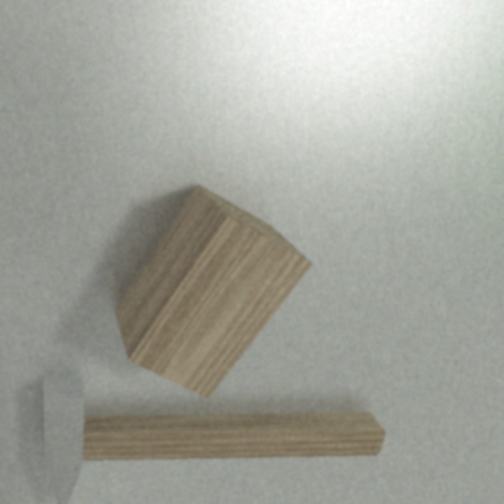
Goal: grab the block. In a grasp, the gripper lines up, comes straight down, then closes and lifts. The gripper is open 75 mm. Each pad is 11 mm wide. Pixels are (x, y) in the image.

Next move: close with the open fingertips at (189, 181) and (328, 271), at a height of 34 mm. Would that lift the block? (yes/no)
yes
